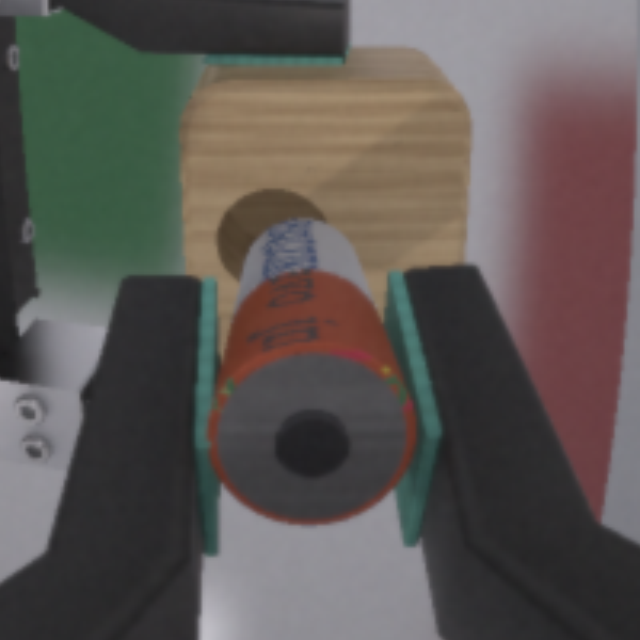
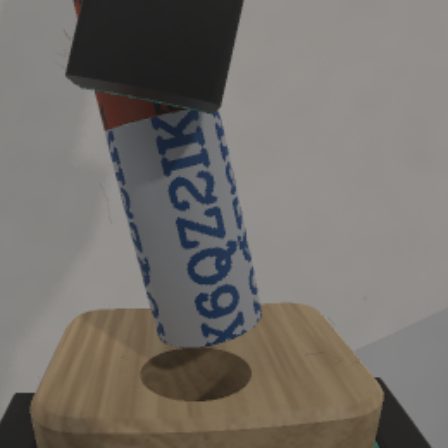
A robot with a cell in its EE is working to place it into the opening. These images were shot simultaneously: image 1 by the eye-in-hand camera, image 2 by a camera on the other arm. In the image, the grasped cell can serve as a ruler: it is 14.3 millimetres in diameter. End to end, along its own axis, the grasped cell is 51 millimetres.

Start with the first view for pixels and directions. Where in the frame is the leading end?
(301, 274)
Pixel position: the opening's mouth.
(273, 242)
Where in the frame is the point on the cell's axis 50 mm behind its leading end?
(311, 440)
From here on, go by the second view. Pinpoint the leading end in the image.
(210, 324)
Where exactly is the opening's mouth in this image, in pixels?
(195, 371)
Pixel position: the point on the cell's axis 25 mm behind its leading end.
(166, 140)
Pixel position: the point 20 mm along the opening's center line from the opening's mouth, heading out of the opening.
(193, 221)
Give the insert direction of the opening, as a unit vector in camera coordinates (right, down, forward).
[0.03, 0.97, 0.23]
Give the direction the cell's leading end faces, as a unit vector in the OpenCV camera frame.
[0.23, 0.95, 0.21]
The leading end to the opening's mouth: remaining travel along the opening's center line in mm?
5 mm
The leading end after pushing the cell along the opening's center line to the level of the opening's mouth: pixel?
(210, 358)
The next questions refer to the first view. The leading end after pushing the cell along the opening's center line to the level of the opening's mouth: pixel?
(301, 257)
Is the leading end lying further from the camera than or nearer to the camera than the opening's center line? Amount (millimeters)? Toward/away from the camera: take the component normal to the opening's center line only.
further, 2 mm
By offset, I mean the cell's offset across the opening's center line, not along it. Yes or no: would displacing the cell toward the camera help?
Yes
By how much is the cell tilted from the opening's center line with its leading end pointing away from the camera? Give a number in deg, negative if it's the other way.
12
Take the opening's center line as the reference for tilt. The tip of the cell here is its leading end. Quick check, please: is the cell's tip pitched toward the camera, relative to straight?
No
